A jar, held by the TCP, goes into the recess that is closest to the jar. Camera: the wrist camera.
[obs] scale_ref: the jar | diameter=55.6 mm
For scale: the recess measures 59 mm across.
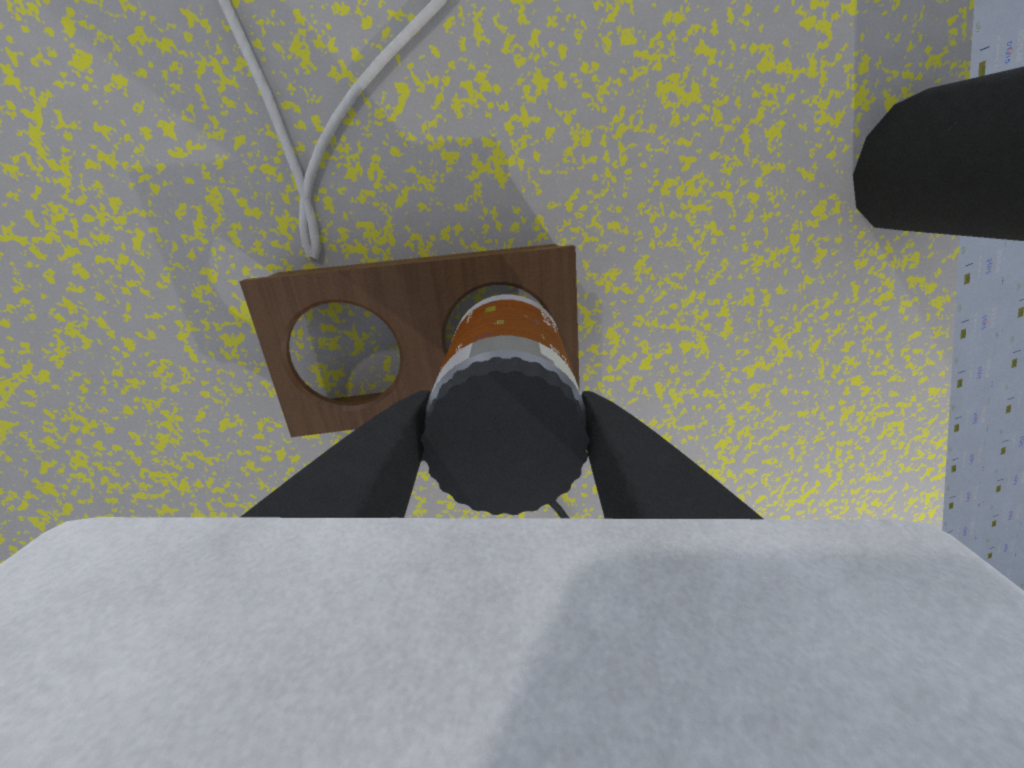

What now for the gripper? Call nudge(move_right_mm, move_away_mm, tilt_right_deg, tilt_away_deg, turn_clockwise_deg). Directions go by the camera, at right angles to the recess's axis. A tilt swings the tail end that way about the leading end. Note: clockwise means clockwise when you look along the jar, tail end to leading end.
nudge(-3.3, -1.3, 6, 1, 0)
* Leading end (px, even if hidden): (507, 346)
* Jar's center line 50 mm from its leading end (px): (506, 383)
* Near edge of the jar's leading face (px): (494, 299)
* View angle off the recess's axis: 18°
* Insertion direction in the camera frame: [-0.11, -0.39, 0.91]
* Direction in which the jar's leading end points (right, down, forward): [0.00, -0.39, 0.92]
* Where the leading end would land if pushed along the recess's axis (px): (505, 340)
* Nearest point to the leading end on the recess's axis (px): (500, 345)
